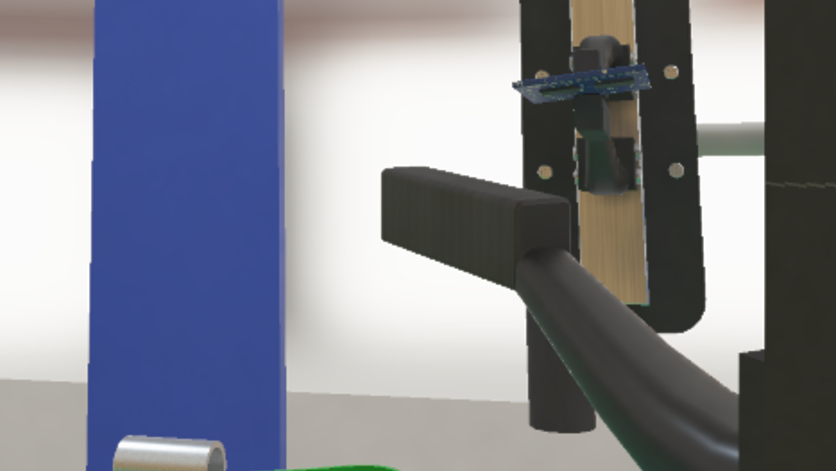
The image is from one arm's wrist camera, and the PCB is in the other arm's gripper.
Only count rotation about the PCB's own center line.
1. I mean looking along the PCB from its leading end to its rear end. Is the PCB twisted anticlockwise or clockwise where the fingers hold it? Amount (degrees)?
anticlockwise, 6°
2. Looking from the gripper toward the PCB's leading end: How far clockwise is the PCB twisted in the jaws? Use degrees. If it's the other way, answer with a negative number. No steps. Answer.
6
